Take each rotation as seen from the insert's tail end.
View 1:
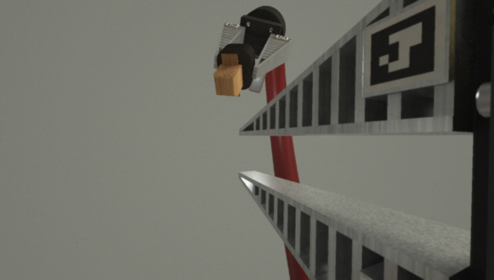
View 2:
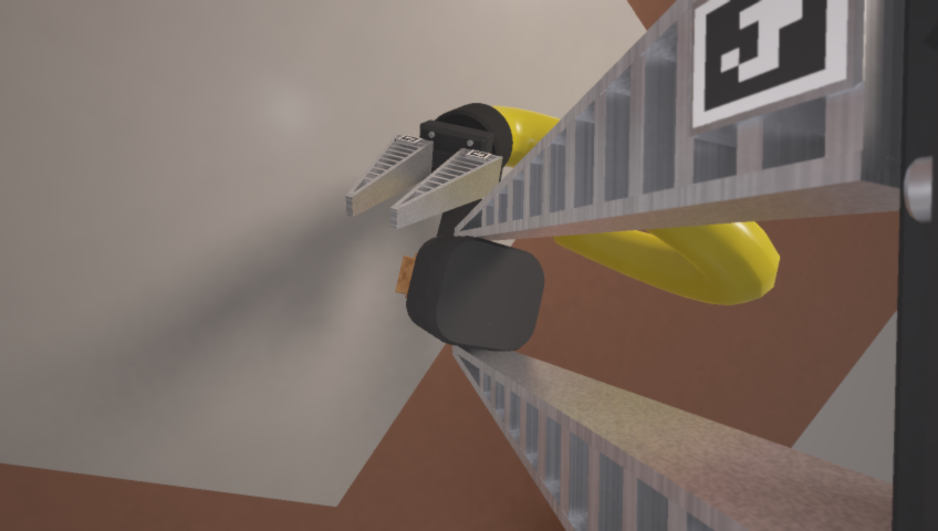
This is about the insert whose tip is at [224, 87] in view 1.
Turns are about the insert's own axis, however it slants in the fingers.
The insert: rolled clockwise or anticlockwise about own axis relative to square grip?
clockwise
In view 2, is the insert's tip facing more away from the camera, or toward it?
away
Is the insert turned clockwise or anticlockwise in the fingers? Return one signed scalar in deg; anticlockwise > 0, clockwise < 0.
-12
